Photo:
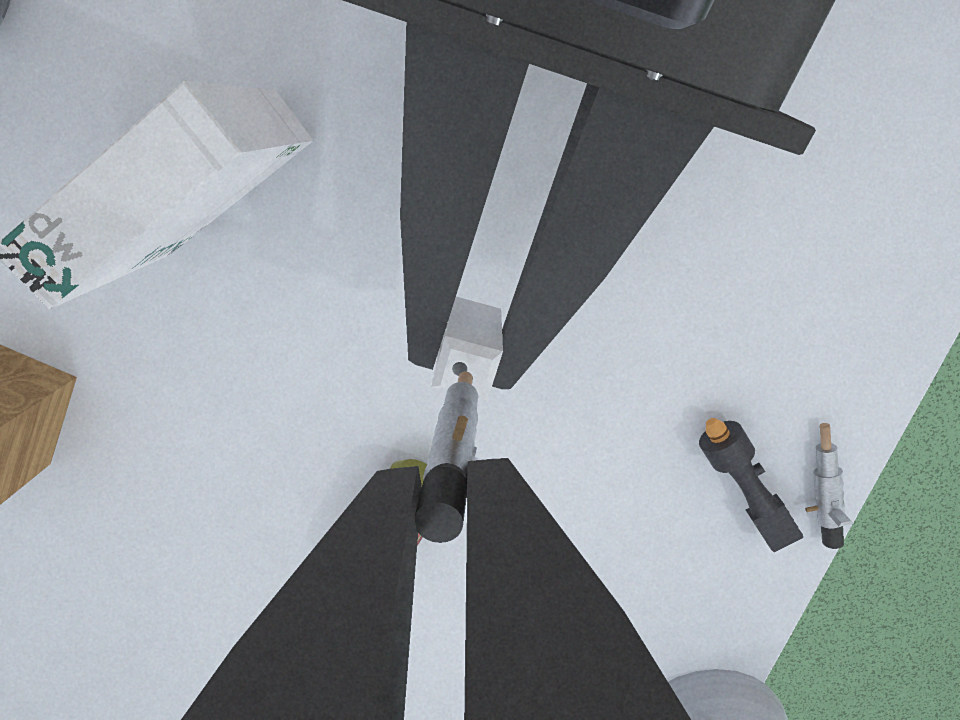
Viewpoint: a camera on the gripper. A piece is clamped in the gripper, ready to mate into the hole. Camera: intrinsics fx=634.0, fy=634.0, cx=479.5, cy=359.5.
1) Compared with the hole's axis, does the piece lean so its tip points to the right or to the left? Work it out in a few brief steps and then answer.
Tip at [465, 377]
50 mm back along its center line: [442, 501]
If it were straight, that would be at [454, 501]
The difference has a component of 12.3 px to the left
At about 5.85 px/mm, that's 12.3 / 5.85 = 2.1 mm
Its back end leans asin(2.1 / 50) = 2° that way, so its tip points to the right
Answer: Right

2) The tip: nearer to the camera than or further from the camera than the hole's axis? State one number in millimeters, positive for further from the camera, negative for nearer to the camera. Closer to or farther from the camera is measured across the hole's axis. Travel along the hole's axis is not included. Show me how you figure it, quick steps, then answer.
Tip at [465, 377], hole at [459, 369]
Gap along the axis ≈ 5.8 mm
Pushed straight in, it lands at [466, 368]
Its miss has a component of 1.7 px nearer to the camera
Scale that way ≈ 3.62 px/mm
Offset = 1.7 / 3.62 = 0.5 mm
Answer: -0.5

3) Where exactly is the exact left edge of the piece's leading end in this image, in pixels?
[458, 376]

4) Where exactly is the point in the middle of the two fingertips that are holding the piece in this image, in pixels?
[444, 472]

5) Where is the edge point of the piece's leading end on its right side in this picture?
[472, 378]

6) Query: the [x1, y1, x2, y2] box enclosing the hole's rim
[452, 361, 467, 376]

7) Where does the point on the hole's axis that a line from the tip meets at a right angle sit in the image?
[458, 378]

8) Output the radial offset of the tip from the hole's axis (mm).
1.7
